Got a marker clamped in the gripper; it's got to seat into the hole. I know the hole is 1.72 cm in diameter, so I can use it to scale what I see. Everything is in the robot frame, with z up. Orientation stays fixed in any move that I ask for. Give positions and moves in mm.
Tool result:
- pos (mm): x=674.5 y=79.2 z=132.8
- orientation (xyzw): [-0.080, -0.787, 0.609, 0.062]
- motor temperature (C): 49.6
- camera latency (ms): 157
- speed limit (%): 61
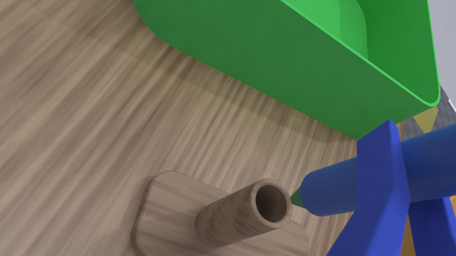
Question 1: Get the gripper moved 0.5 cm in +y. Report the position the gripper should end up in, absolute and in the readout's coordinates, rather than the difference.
x=674.5 y=84.2 z=132.8
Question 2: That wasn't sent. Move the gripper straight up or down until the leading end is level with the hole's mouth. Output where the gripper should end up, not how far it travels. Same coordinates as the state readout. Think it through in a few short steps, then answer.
Now at x=674.5 y=79.2 z=132.8
Move by x=0.0 y=0.0 z=-14.7
x: 674.5 + 0.0 = 674.5
y: 79.2 + 0.0 = 79.2
z: 132.8 - 14.7 = 118.1
=> x=674.5 y=79.2 z=118.1
